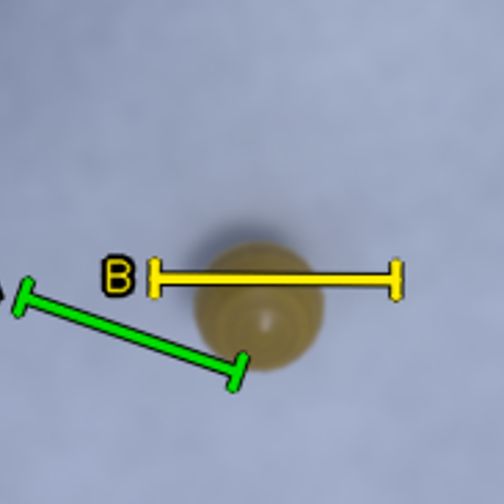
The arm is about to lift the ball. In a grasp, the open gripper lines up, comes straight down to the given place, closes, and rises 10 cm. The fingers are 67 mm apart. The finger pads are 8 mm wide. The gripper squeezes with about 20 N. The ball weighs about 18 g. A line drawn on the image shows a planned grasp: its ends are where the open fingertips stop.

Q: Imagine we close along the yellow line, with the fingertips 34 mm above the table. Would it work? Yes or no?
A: No
